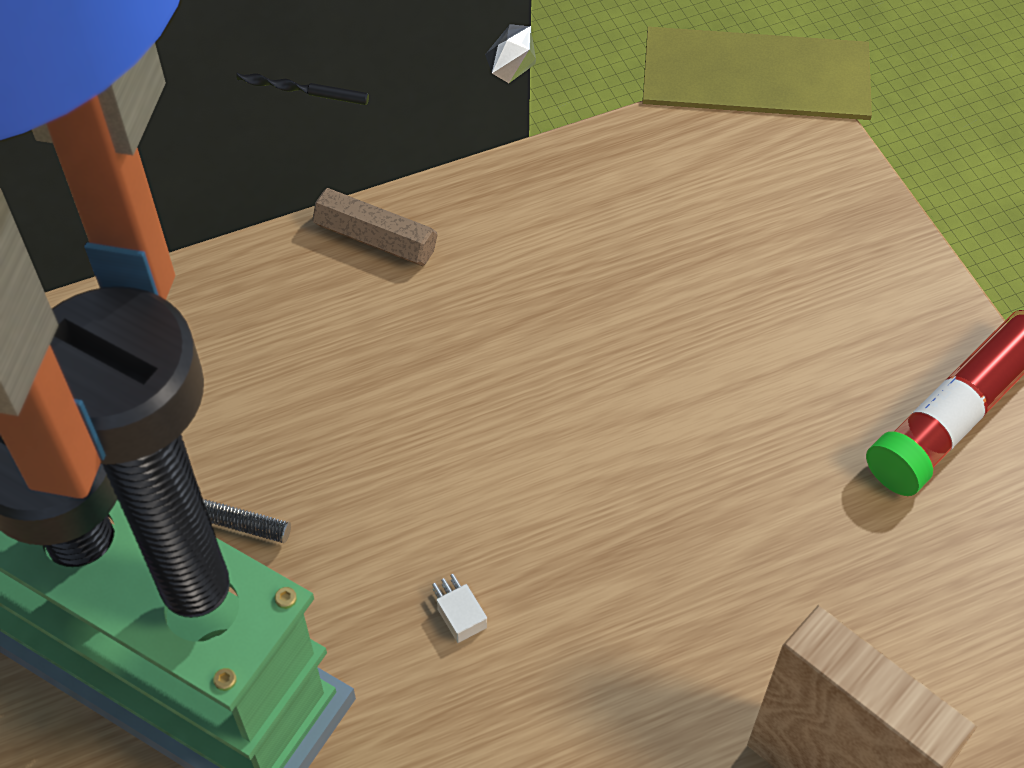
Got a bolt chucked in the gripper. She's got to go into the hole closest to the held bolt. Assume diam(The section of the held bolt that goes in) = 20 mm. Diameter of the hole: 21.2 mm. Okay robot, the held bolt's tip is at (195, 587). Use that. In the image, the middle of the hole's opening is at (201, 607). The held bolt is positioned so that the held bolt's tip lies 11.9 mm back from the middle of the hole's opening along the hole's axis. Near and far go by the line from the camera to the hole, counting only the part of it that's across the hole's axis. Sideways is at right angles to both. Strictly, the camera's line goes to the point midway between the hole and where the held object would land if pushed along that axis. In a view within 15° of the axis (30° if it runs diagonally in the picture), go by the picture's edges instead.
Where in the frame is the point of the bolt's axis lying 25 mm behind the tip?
(179, 545)
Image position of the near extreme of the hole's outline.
(213, 638)
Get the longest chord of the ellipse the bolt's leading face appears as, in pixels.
67
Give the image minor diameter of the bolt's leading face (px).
57
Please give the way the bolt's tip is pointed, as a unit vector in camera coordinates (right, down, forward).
[0.00, 0.55, 0.84]
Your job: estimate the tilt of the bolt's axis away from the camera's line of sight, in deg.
28
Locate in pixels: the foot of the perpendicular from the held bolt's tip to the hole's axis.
(194, 588)
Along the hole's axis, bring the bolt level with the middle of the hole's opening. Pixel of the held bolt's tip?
(202, 605)
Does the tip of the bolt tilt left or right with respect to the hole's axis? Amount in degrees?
0°
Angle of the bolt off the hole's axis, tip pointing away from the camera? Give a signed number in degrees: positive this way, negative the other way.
0
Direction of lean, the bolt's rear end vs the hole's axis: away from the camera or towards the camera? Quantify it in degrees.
0°
